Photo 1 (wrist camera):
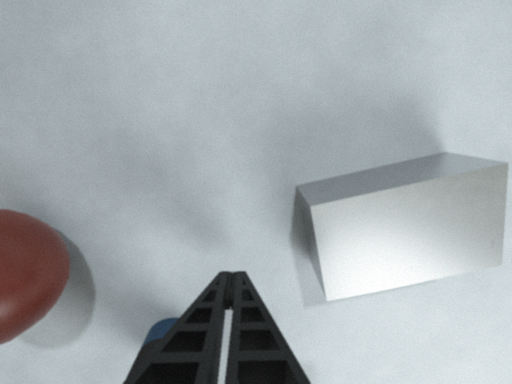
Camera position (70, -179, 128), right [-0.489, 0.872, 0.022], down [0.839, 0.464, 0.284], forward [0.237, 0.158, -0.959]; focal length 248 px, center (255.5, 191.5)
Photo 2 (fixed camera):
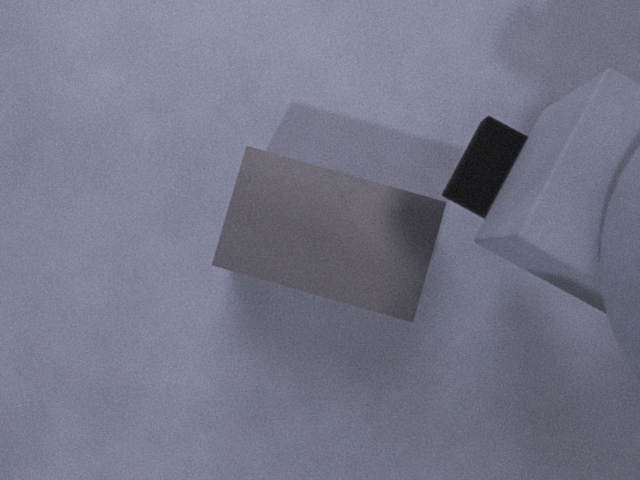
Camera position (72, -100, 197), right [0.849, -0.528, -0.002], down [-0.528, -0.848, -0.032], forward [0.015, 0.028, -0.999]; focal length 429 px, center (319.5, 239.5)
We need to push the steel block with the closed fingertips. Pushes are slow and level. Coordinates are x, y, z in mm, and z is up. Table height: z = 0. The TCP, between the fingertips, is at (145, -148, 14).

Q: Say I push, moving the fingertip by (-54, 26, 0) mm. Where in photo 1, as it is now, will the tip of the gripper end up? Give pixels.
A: (329, 215)

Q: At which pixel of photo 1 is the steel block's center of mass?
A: (389, 221)

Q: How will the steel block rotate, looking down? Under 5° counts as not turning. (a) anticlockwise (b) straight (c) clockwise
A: c
